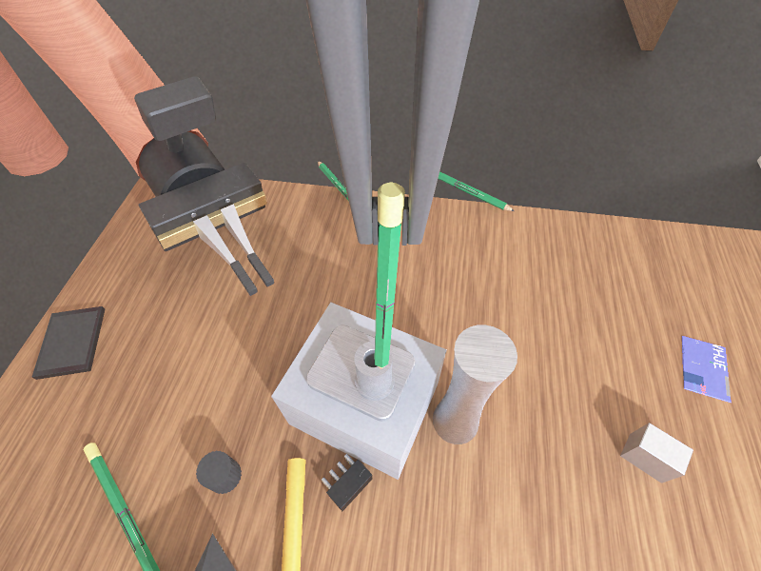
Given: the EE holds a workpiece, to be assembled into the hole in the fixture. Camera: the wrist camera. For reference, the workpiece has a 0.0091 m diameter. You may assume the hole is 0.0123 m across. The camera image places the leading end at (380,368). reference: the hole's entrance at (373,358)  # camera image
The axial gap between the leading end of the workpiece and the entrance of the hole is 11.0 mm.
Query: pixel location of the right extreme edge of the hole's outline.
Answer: (382,357)
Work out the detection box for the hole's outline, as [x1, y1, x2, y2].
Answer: [363, 349, 382, 367]
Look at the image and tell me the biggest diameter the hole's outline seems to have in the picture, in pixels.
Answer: 19
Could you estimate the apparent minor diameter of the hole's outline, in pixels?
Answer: 17
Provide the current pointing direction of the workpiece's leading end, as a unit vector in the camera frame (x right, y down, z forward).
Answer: [-0.02, 0.58, 0.81]
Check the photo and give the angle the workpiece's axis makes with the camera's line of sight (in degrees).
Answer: 24
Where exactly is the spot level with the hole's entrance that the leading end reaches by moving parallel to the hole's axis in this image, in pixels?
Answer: (381,375)
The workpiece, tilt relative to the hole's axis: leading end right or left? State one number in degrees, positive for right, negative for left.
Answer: -2
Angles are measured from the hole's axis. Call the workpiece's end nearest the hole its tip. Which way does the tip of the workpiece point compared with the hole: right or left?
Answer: Left
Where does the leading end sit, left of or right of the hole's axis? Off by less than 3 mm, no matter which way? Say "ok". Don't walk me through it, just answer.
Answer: right
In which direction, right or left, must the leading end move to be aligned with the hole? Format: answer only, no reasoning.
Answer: left
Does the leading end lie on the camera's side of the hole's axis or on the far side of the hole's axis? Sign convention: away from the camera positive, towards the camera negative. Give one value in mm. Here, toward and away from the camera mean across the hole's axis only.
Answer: -12
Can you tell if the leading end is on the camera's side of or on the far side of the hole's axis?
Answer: camera's side
